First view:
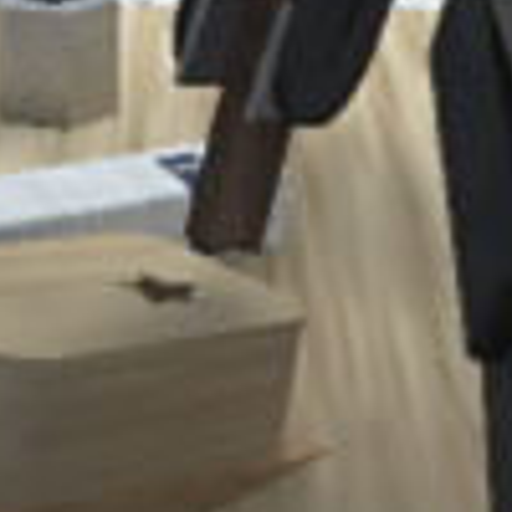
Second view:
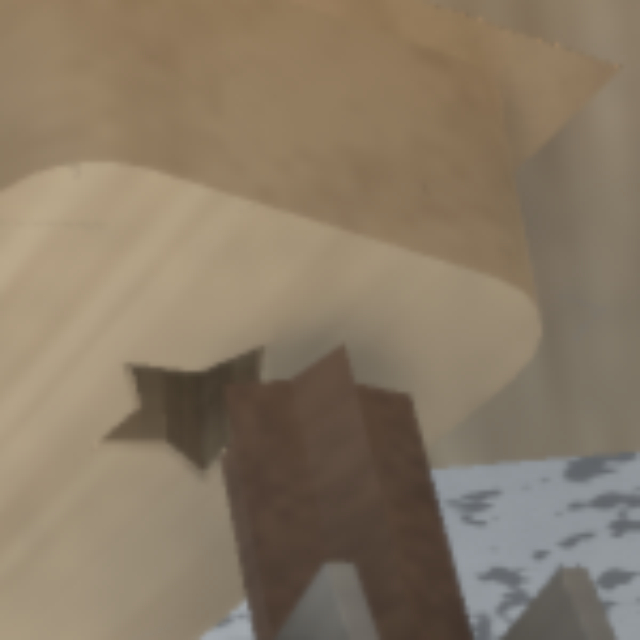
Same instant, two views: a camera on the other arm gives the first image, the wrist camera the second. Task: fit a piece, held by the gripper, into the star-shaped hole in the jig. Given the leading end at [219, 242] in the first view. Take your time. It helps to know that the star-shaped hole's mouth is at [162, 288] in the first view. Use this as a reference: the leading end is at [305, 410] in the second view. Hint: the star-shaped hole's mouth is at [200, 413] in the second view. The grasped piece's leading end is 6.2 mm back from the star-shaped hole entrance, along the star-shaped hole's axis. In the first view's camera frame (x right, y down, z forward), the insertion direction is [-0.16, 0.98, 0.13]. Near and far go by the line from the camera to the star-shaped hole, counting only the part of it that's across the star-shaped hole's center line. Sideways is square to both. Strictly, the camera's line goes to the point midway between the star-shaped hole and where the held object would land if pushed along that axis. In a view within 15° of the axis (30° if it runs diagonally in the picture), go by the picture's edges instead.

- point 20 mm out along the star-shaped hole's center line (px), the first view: [186, 147]
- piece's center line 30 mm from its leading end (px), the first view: [273, 35]
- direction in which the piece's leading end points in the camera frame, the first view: [-0.24, 0.96, 0.14]
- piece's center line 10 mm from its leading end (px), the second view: [333, 540]
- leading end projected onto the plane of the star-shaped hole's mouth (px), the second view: [296, 332]
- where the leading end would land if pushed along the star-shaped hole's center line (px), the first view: [212, 285]

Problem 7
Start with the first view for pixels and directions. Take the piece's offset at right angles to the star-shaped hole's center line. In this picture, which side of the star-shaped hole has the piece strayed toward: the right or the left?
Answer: It has strayed toward the right.

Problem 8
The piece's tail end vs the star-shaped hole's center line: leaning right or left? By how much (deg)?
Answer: right, 5°

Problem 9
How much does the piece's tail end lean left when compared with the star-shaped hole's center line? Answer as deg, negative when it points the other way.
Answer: -5

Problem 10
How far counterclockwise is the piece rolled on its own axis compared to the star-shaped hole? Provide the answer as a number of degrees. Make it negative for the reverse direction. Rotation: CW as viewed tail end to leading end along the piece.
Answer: +14

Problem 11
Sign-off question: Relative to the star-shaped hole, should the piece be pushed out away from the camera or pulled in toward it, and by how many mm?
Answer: In toward the camera, 5.9 mm

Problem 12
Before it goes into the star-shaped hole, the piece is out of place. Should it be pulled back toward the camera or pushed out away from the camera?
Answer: Pulled back
